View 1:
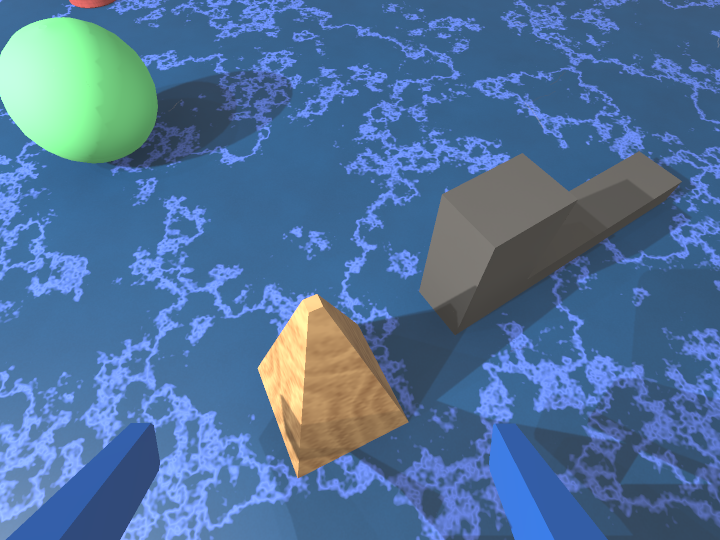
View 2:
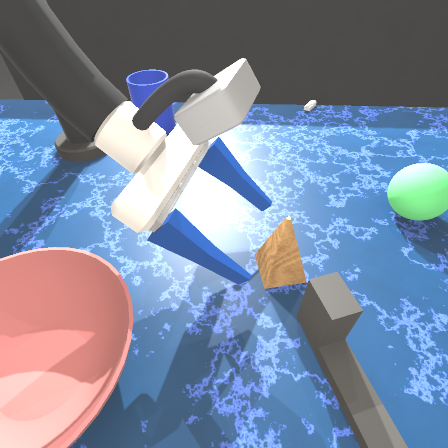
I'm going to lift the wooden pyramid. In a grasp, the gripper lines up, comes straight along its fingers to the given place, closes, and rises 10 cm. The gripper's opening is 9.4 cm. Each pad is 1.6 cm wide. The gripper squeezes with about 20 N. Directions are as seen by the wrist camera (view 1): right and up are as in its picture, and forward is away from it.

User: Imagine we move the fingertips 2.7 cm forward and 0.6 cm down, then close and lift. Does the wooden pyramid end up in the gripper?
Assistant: No.

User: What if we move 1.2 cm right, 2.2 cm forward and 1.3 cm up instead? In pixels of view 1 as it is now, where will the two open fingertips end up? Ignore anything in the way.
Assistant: (224, 377) and (508, 378)

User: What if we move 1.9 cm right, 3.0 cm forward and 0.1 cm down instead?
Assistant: (252, 412) and (520, 412)
